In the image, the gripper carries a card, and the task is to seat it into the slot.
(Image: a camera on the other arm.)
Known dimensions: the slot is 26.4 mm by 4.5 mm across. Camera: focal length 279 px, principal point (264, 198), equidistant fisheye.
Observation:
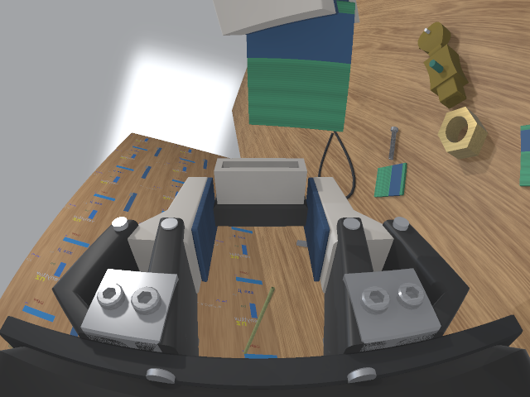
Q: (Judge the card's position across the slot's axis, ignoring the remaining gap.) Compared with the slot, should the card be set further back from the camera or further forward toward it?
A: Further back
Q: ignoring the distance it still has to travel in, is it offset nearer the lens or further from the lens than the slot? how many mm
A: nearer the lens, 16 mm
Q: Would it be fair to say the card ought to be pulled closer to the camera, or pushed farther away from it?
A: pushed
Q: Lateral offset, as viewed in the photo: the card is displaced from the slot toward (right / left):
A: Right
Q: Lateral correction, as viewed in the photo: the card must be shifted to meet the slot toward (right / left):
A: Left
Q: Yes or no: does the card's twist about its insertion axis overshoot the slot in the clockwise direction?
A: Yes
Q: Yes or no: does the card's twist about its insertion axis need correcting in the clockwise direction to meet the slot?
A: No
